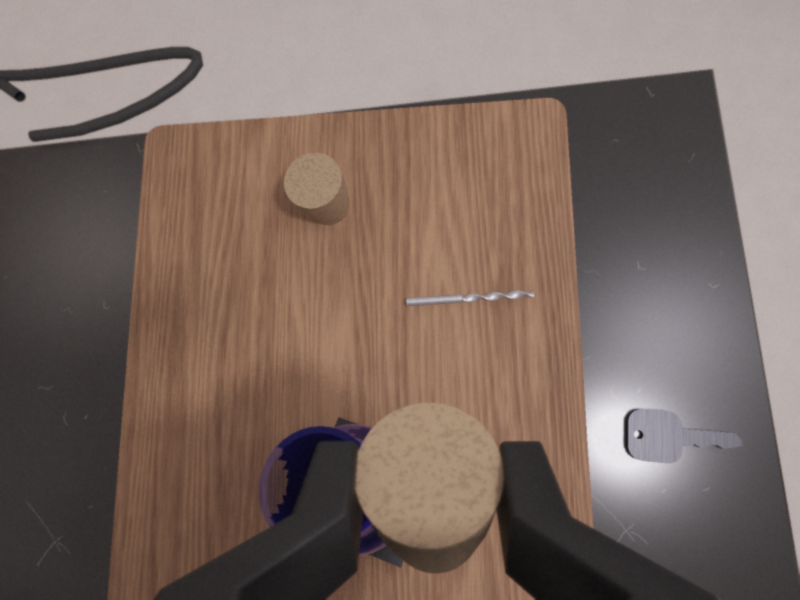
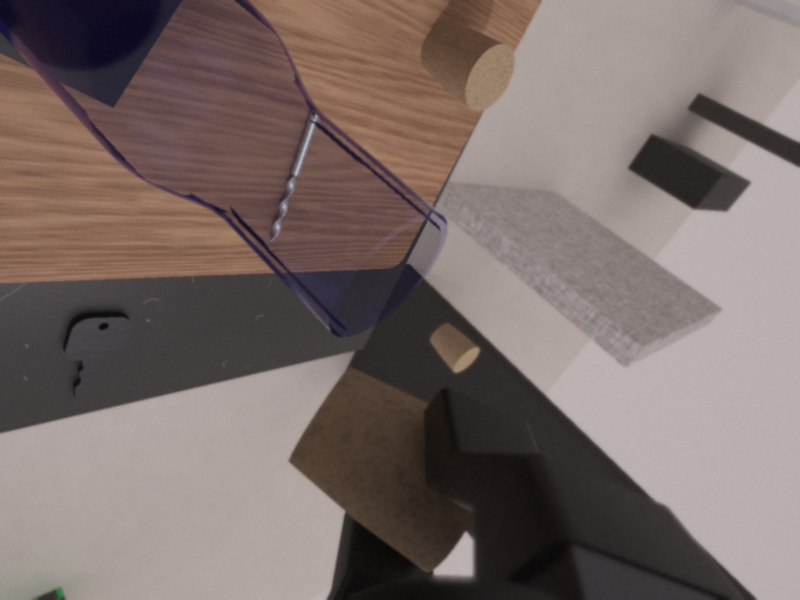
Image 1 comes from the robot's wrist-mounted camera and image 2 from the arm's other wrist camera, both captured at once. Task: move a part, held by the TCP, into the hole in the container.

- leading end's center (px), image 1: (434, 522)
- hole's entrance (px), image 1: (317, 486)
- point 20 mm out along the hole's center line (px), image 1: (299, 485)
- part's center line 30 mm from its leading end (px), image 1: (428, 475)
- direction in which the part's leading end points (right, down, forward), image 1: [0.09, 0.62, 0.78]
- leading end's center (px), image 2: (320, 413)
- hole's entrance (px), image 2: (391, 278)
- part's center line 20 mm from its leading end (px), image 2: (404, 467)
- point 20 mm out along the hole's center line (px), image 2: (467, 350)
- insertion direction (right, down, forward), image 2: [-0.68, -0.66, 0.32]
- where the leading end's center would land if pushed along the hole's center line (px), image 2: (302, 392)
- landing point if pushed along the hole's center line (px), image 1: (433, 521)
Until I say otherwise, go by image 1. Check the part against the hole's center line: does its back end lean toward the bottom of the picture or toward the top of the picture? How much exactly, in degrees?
up, 19°
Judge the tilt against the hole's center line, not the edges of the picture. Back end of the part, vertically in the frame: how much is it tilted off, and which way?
19°, up
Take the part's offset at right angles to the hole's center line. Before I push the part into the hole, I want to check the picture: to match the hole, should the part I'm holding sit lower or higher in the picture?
higher
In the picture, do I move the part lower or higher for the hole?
Move it higher in the picture.
